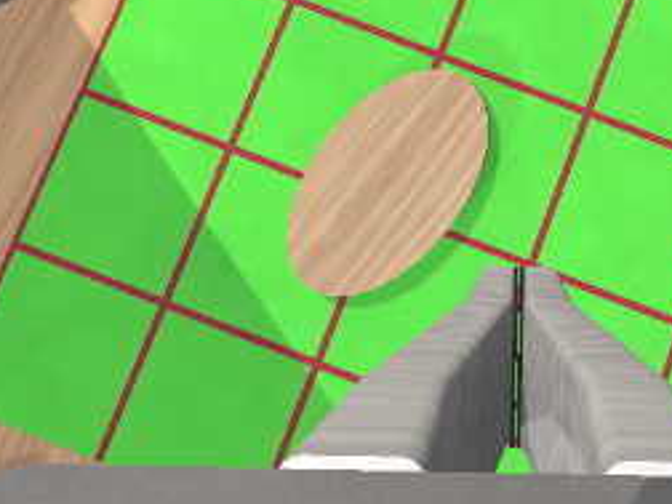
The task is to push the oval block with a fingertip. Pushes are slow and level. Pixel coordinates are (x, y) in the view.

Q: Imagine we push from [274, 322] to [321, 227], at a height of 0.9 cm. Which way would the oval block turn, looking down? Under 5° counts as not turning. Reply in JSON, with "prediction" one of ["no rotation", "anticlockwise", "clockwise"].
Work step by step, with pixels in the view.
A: In the view, it goes mostly up.
The center of mass is at [391, 179].
The push's line passes left of the center of mass.
Pushing up, left of the center of mass, turns it clockwise.
Answer: {"prediction": "clockwise"}
